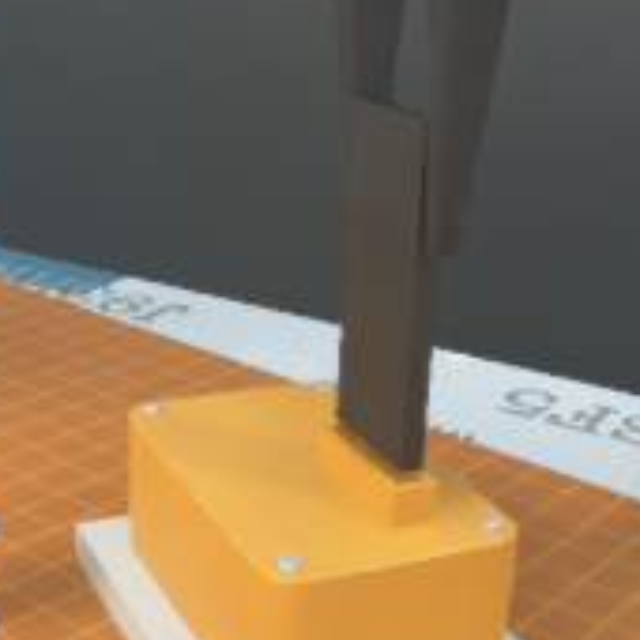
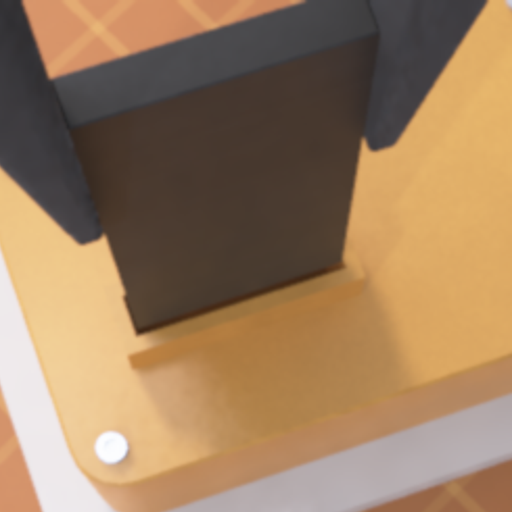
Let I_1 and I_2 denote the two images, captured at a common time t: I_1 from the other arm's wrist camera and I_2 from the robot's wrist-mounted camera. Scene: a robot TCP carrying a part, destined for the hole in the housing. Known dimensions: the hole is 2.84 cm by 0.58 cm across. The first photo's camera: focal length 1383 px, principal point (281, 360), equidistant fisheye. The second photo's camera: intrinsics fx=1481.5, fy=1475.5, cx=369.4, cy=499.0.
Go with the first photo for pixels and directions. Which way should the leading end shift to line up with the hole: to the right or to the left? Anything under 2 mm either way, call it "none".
none
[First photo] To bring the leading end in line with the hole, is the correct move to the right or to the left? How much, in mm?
0 mm
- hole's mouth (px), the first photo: (376, 452)
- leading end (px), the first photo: (377, 443)
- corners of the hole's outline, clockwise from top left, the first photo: (330, 427), (356, 423), (424, 480), (397, 485)
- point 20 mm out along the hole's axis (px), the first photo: (382, 356)
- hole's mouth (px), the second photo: (234, 281)
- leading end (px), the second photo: (234, 278)
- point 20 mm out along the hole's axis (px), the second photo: (231, 232)
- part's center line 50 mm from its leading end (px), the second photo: (222, 126)
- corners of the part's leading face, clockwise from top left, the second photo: (125, 294), (329, 228), (342, 262), (137, 329)
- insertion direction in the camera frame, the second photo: [-0.07, 0.14, 0.99]
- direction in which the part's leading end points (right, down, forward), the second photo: [-0.07, 0.14, 0.99]
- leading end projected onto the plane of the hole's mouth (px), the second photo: (234, 282)
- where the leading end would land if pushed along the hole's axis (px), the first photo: (376, 452)
